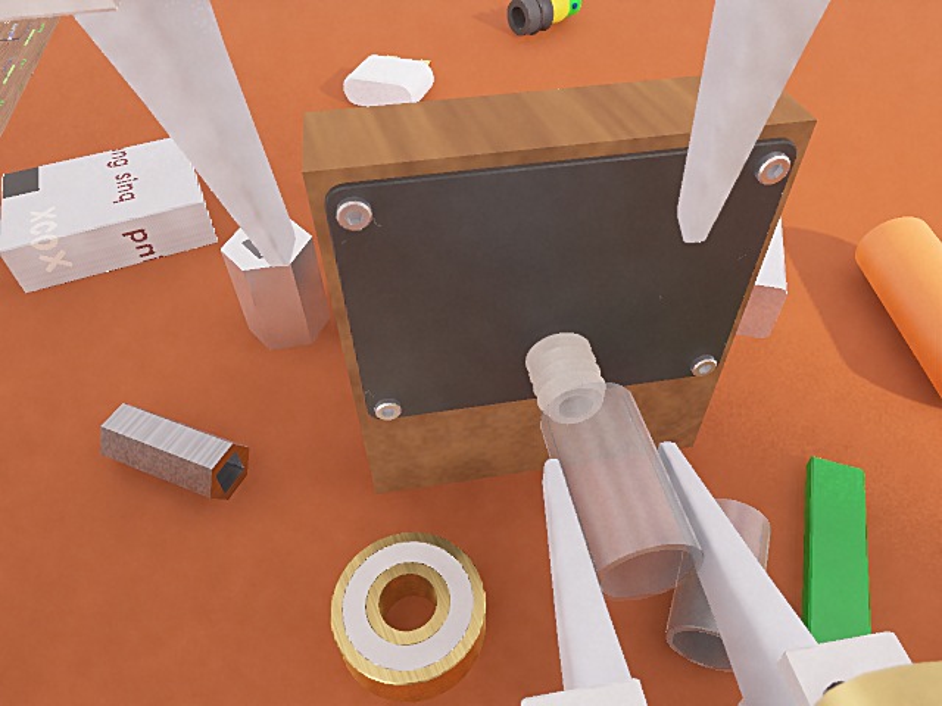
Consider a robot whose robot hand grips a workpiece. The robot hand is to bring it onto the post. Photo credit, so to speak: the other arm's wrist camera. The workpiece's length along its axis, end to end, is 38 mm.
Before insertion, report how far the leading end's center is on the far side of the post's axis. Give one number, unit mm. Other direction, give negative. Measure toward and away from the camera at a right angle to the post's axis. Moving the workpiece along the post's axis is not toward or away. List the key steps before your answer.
Leading end at x=586, y=413, post at x=575, y=406
Gap along the axis ≈ 10.0 mm
Pushed straight on, it lands at x=574, y=379
Its miss has a component of 25.7 px towards the camera
Scale that way ≈ 2.59 px/mm
Offset = 25.7 / 2.59 = 9.9 mm
=> -9.9
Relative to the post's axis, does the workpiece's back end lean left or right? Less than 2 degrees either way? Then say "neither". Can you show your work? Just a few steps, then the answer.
Leading end at x=586, y=413
30 mm back along its center line: x=633, y=536
If it were straight, that would be at x=631, y=537
The difference has a component of 1.9 px right
At about 5.38 px/mm, that's 1.9 / 5.38 = 0.4 mm
Its back end leans asin(0.4 / 30) = 1° that way, so its leading end points left
=> neither
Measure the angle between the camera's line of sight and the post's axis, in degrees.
54
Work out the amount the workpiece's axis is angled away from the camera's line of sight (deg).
54
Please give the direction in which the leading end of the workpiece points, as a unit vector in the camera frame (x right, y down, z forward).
[-0.17, -0.70, 0.69]
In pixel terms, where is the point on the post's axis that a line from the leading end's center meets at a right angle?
x=587, y=439
